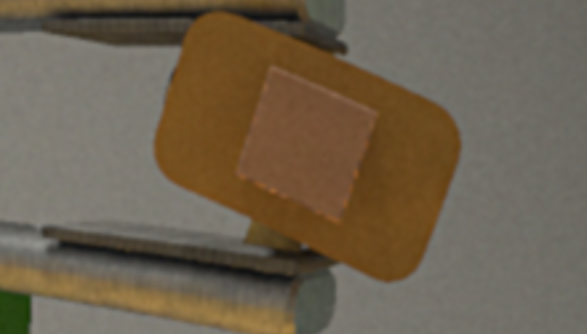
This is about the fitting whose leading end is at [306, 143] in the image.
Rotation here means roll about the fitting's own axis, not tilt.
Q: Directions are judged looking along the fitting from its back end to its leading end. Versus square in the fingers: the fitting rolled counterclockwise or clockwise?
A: Counterclockwise
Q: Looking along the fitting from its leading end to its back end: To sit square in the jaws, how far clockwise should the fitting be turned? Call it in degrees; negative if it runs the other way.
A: -17.8
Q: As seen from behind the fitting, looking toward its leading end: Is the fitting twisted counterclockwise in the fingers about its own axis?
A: Yes
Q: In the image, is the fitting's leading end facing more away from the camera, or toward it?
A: Toward
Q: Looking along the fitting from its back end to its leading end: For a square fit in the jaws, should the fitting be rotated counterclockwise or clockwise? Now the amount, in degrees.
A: Clockwise, 17.8°
